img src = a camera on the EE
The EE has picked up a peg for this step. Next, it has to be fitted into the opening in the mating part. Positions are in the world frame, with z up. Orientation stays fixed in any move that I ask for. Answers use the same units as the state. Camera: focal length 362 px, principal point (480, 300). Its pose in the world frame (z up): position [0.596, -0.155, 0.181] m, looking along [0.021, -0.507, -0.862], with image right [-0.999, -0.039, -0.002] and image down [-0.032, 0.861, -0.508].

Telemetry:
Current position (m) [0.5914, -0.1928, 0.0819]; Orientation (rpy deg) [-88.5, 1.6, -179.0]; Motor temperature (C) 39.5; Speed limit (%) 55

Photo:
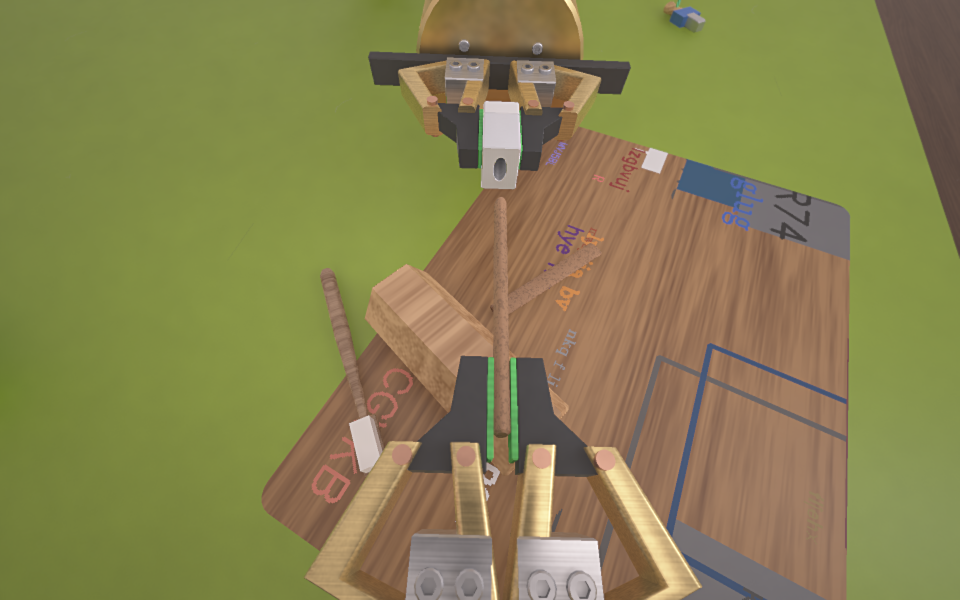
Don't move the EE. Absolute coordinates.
[0.5914, -0.1928, 0.0819]

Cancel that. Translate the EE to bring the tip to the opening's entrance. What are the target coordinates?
[0.5917, -0.2117, 0.0824]
